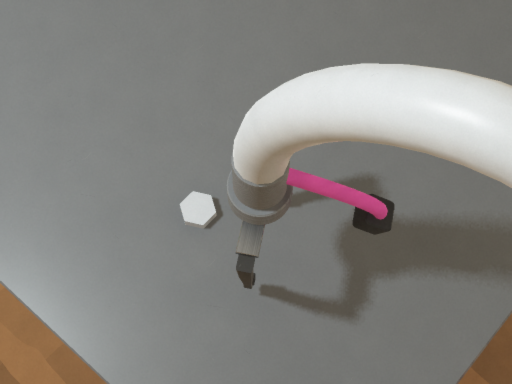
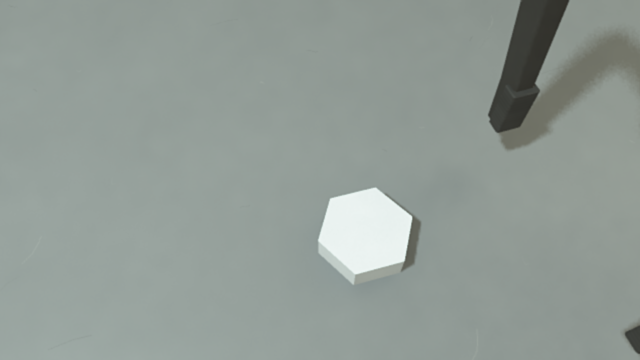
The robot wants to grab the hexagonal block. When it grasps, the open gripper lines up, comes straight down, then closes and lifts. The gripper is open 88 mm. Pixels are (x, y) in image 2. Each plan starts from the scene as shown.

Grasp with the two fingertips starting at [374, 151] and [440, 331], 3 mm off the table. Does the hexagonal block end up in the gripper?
No

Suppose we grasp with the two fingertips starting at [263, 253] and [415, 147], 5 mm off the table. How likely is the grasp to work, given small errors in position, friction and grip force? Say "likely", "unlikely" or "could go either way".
unlikely

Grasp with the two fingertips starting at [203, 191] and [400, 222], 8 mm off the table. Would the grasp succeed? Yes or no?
No

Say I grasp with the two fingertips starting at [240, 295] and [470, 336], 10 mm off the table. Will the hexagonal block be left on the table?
Yes
